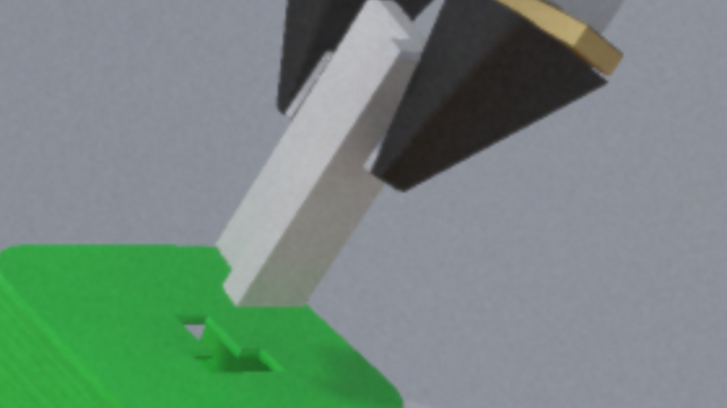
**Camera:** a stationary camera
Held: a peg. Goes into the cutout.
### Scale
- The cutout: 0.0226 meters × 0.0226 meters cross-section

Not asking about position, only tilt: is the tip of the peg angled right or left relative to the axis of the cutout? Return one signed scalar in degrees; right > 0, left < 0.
-8
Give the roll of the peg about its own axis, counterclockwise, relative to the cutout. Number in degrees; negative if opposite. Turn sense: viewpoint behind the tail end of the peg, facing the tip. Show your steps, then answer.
Across its tip, its midline runs from (227, 251) to (265, 306)
Matched to the cutout, that would run from (226, 251) to (266, 306)
So it's rolled about 2° clockwise
So: -2
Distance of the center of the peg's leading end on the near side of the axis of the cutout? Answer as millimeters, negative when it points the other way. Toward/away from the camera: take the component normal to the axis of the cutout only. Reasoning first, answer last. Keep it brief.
Tip at (246, 278), cutout at (219, 343)
Gap along the axis ≈ 19.1 mm
Pushed straight in, it lands at (218, 343)
Its miss has a component of 0.6 px to the near side
Scale that way ≈ 1.74 px/mm
Offset = 0.6 / 1.74 = 0.3 mm
So: 0.3
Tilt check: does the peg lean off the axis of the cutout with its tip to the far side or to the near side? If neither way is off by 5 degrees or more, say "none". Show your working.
If it were straight, the peg would be seen about 66° from end-on
It's seen about 59° from end-on
Its tail end leans 66 - 59 = 7° to the near side, so its tip points to the far side
So: far side
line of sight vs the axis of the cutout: 65 degrees
